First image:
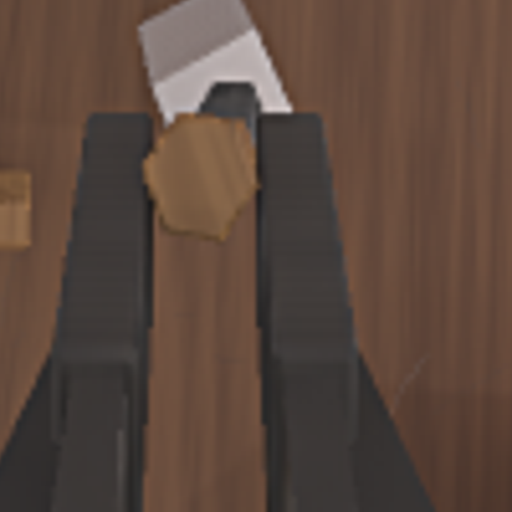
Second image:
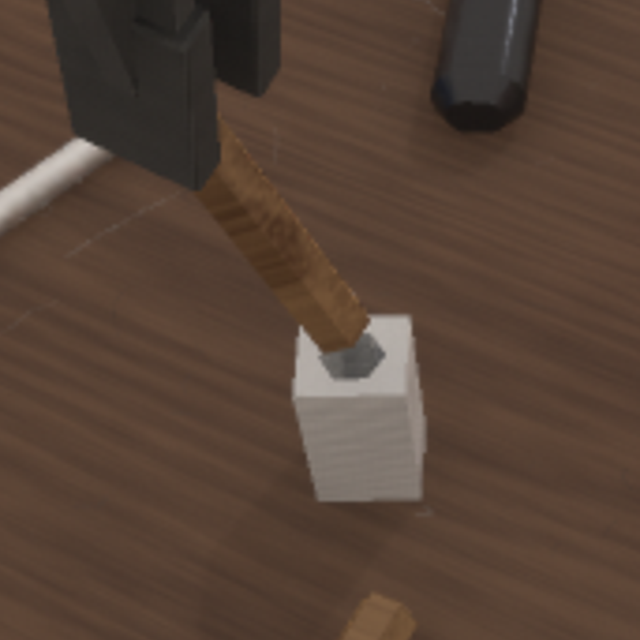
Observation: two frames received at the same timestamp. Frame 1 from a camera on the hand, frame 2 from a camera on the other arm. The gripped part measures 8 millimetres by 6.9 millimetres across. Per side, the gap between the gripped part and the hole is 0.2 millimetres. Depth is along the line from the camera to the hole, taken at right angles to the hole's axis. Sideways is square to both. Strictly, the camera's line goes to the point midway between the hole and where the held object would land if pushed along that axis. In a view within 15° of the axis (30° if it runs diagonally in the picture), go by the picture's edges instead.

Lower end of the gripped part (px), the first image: [221, 157]
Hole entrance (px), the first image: [231, 119]
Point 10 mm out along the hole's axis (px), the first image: [244, 157]
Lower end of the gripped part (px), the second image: [343, 330]
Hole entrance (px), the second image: [351, 356]
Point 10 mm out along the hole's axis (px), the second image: [341, 300]
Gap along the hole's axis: 7.3 mm
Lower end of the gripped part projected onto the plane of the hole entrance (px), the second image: [350, 369]
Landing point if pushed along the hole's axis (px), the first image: [212, 130]
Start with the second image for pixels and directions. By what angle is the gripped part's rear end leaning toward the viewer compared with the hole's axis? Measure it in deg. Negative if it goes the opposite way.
-4
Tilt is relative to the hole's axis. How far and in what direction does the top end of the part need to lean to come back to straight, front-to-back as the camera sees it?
4° toward the camera
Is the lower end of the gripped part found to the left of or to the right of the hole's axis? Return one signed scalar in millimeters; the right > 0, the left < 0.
-0.5
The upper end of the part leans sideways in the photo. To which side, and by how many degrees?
Left, 20°
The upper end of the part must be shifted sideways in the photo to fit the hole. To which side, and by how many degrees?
Right, 20°
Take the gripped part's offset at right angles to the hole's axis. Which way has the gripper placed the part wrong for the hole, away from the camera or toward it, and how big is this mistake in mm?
Toward the camera, 2.2 mm.
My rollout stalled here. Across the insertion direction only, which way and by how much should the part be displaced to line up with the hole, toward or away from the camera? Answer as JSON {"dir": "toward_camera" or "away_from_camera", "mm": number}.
{"dir": "away_from_camera", "mm": 2.2}
